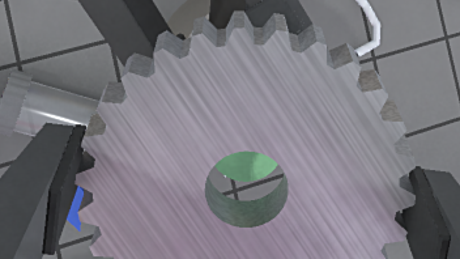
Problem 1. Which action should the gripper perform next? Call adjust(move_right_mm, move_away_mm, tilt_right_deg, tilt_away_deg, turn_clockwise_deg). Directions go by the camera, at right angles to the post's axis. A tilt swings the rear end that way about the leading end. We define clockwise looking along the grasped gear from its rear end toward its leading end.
adjust(0.1, 0.0, 0, 0, 0)
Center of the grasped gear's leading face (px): (246, 164)
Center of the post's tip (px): (246, 147)
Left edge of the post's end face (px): (209, 148)
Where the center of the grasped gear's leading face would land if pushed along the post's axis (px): (245, 147)
